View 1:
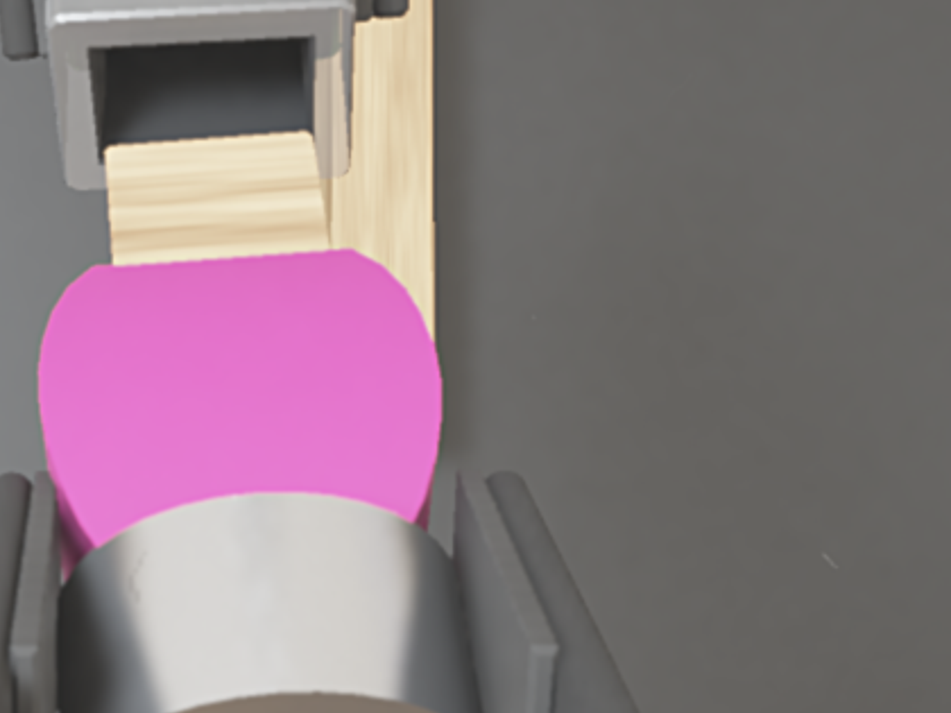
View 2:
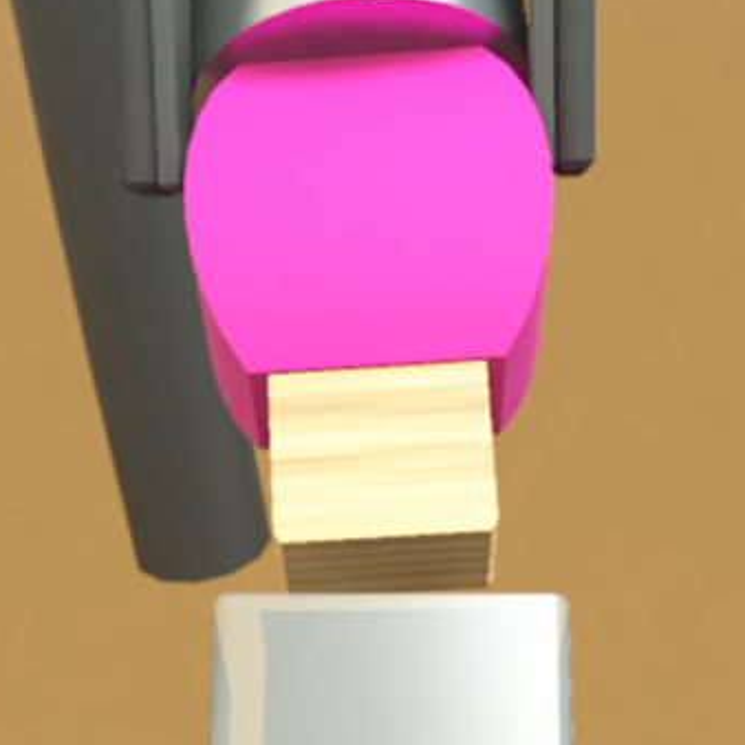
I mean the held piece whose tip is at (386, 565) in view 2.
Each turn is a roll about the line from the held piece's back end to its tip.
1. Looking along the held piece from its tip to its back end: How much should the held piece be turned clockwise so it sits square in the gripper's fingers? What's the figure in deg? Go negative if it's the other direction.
-2

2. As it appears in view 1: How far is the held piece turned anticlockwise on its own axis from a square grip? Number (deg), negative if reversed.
2

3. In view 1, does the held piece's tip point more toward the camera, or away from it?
away
